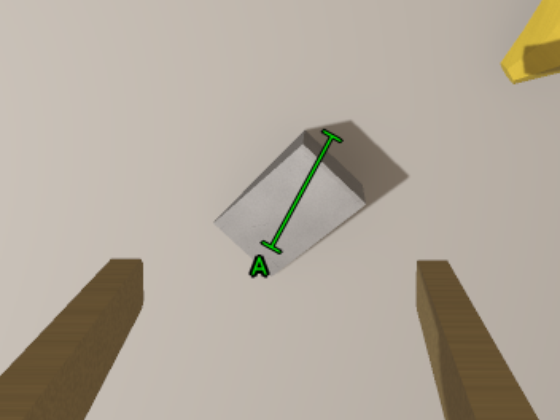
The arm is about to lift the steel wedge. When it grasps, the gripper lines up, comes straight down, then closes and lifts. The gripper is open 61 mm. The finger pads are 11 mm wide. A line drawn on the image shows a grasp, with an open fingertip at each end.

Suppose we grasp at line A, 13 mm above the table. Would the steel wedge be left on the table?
Yes
